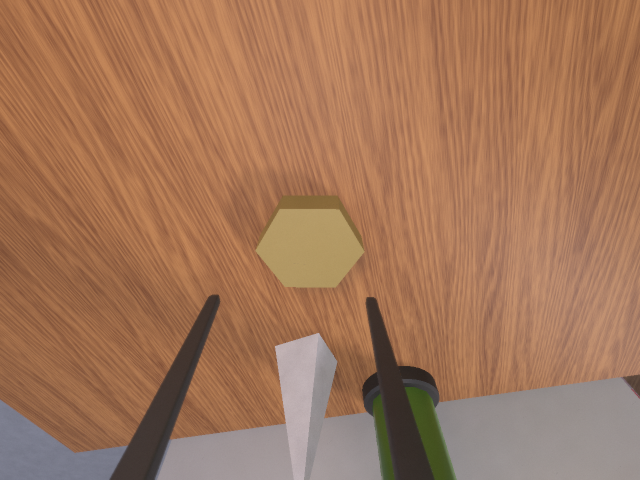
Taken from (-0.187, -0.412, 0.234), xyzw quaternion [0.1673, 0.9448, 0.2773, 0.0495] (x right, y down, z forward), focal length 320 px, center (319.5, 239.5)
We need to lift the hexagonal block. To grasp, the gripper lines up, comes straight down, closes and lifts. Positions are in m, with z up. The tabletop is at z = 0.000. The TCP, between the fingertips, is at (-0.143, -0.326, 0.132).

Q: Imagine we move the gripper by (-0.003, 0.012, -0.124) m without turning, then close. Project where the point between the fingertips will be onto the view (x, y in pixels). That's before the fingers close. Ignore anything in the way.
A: (314, 197)

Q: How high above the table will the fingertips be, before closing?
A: 0.008 m

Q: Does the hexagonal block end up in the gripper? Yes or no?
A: No
